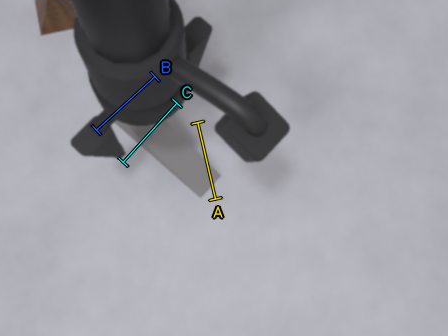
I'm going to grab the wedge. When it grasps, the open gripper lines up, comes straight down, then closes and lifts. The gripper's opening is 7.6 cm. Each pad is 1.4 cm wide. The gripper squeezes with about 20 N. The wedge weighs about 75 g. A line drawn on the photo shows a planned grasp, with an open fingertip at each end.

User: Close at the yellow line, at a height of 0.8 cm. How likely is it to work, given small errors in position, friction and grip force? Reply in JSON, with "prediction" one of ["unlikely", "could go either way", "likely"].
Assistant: {"prediction": "unlikely"}
